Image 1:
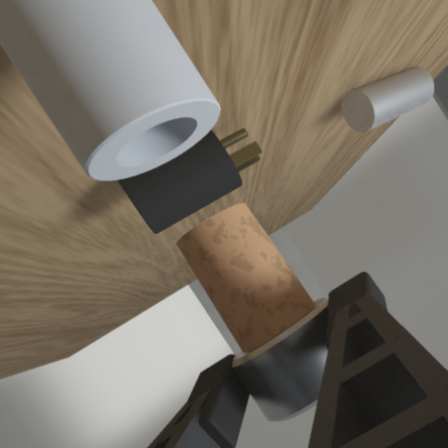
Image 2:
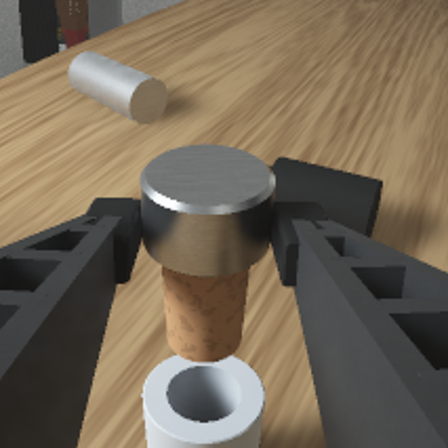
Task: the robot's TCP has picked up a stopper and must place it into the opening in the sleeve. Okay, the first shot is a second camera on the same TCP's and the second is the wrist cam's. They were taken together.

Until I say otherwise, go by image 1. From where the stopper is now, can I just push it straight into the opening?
Yes. It's lined up and straight, so push it straight in.
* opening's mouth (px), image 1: (158, 142)
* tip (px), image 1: (211, 223)
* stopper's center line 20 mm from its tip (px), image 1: (265, 305)
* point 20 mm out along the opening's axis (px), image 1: (212, 225)
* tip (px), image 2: (204, 335)
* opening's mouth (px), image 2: (203, 392)
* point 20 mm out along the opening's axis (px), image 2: (205, 334)
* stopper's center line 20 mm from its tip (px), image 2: (205, 263)
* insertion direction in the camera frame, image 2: [-0.03, 0.86, 0.50]
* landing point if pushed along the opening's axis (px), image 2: (203, 393)
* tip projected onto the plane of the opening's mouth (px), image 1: (158, 142)
